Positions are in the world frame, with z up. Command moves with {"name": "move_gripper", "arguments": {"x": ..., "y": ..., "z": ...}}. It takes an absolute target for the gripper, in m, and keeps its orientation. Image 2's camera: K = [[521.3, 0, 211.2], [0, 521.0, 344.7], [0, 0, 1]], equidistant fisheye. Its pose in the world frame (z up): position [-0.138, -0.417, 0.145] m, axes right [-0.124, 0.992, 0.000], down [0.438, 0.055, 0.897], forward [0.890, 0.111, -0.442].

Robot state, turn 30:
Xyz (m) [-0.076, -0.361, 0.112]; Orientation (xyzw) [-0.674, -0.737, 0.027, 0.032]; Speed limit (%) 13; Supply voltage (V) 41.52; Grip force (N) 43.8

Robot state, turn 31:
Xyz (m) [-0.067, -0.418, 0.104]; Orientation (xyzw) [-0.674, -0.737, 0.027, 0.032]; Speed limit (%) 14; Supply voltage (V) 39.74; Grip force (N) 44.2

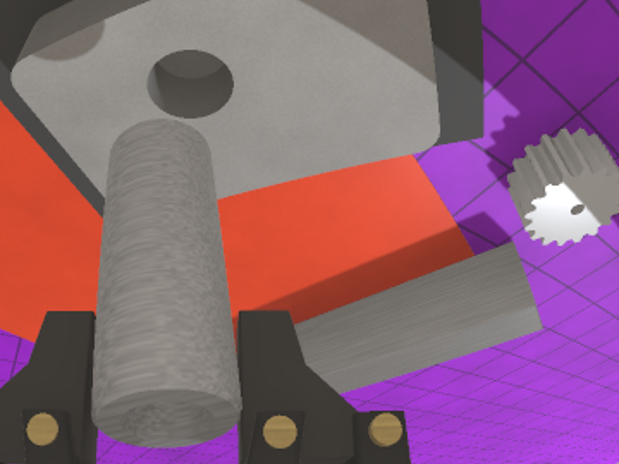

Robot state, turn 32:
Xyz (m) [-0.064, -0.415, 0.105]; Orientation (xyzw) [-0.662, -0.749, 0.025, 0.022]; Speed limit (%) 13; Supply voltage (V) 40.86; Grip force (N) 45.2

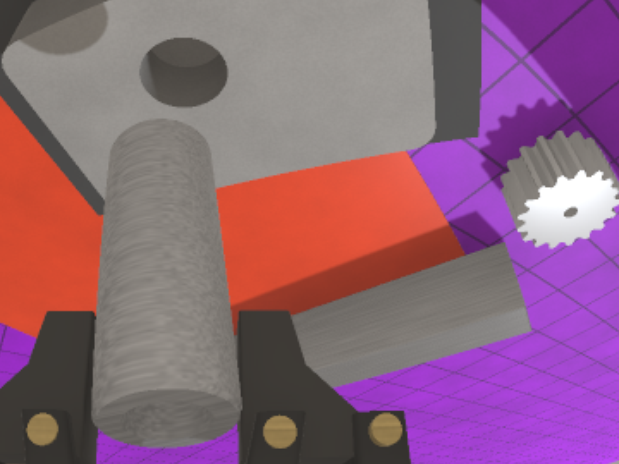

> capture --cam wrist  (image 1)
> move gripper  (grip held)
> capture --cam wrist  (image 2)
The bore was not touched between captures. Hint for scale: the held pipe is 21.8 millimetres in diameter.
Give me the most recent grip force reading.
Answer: 45.2 N
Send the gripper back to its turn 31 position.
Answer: {"name": "move_gripper", "arguments": {"x": -0.067, "y": -0.418, "z": 0.104}}
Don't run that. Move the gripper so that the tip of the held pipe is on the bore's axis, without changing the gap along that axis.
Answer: {"name": "move_gripper", "arguments": {"x": -0.065, "y": -0.411, "z": 0.105}}
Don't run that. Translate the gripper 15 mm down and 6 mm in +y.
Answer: {"name": "move_gripper", "arguments": {"x": -0.064, "y": -0.409, "z": 0.090}}
